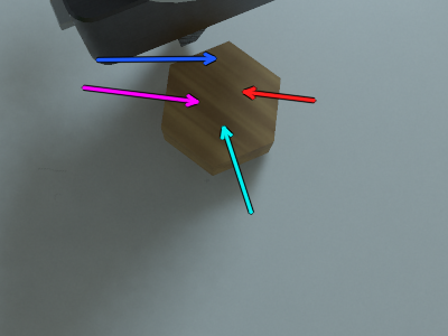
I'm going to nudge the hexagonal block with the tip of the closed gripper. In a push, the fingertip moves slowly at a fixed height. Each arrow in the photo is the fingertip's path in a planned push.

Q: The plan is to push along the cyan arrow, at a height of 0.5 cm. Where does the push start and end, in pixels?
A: From (251, 212) to (223, 127)

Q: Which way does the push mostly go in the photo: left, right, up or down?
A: up

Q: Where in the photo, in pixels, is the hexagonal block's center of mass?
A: (220, 110)

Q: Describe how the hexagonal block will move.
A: It slides along with almost no turn.
